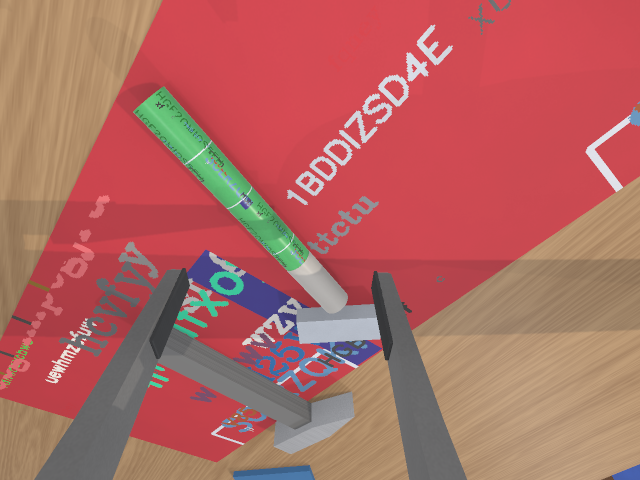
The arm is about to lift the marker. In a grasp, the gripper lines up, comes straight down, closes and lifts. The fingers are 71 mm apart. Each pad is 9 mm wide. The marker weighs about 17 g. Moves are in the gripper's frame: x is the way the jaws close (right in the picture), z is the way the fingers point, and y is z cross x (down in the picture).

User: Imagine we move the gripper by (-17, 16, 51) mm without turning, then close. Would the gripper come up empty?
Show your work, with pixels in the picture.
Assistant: Open fingertips: (189, 234) and (324, 237)
Their height above the table: 4 mm
Way in: clear.
The fingers overlap it by 13 mm from their tips.
Width at the pads: 23 mm
Once gripped, the pads press on it head-on.
Weight: about 17 g
Center of mass: (261, 221), 15 mm horizontally from the middle of where it's gripped
The pads can hold that.
Answer: No

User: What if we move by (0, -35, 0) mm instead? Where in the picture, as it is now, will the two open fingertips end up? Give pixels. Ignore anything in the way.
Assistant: (168, 196) and (385, 201)

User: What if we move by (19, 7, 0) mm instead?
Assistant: (239, 290) and (416, 293)

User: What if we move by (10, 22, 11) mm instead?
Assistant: (227, 296) and (385, 298)
